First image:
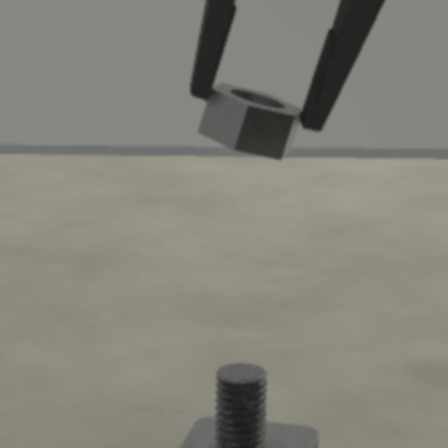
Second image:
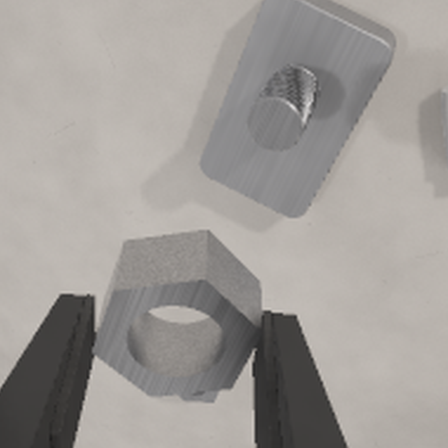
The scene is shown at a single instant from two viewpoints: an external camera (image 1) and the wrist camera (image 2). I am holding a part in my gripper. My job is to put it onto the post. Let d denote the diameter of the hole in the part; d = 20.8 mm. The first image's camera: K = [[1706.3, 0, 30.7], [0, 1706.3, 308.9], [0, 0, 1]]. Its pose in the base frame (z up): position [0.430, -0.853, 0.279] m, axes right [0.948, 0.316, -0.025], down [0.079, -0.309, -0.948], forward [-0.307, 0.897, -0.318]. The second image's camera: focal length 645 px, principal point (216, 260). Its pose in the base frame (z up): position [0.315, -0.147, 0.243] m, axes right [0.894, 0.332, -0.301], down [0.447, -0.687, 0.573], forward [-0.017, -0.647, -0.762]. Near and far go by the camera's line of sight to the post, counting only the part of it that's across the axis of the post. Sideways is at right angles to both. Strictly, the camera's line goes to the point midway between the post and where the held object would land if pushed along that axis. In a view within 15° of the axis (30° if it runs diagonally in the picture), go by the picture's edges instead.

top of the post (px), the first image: (241, 371)
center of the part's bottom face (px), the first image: (243, 143)
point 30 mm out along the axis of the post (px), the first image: (242, 296)
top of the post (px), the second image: (274, 125)
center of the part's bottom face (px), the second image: (181, 290)
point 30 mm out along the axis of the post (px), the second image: (250, 167)
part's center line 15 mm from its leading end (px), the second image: (176, 336)
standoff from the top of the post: 8.94 cm
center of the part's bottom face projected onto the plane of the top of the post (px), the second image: (272, 127)
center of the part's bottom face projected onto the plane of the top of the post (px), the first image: (240, 372)
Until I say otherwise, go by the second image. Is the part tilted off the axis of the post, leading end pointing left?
yes
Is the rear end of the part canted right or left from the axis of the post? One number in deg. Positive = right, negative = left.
15.5
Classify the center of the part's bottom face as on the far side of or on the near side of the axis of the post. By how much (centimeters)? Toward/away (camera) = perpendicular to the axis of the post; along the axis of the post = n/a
far side, 0.10 cm
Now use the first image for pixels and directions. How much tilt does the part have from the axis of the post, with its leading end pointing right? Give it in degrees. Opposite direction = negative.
-16.5
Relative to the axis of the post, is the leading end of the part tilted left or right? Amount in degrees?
left, 16.5°
